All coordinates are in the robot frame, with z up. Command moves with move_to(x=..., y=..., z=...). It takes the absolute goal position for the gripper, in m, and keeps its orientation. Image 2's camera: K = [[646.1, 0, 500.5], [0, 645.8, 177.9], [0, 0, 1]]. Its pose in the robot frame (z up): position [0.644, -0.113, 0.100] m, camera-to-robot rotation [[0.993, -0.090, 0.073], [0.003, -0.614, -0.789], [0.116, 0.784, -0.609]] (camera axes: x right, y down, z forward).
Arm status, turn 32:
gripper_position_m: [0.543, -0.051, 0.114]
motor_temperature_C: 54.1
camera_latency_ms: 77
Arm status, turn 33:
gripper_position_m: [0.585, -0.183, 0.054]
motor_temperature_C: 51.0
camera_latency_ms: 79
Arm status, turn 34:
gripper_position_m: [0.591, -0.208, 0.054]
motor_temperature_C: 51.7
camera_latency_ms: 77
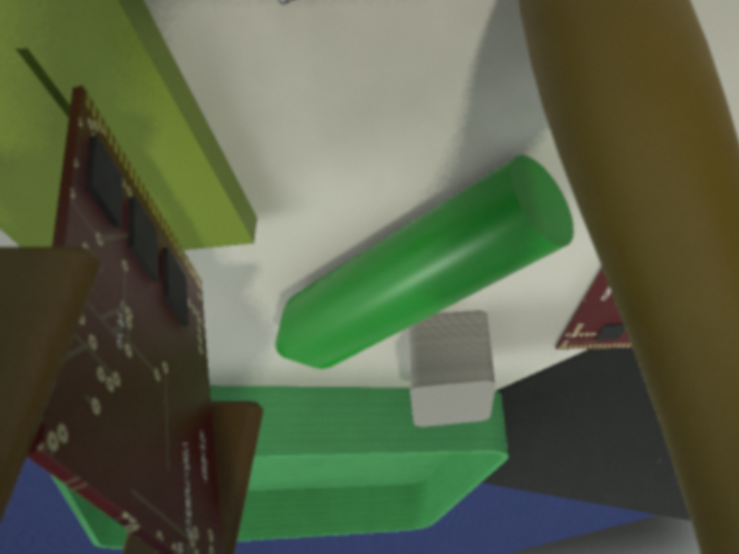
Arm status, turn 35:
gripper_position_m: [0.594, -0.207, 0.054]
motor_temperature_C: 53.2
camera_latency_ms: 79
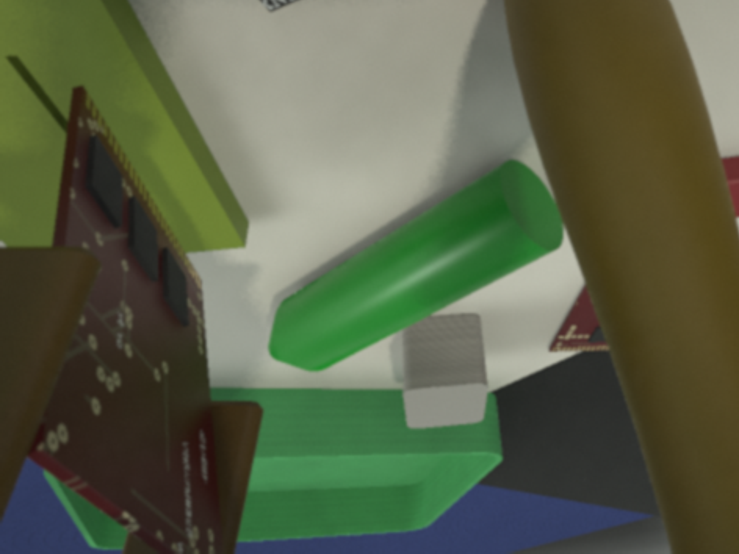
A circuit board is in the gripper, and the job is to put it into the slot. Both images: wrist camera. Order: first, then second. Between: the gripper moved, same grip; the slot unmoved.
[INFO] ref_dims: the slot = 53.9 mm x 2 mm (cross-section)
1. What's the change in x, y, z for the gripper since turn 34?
[0.003, 0.001, 0.000]
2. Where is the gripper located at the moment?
[0.594, -0.207, 0.054]
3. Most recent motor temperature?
53.2 C
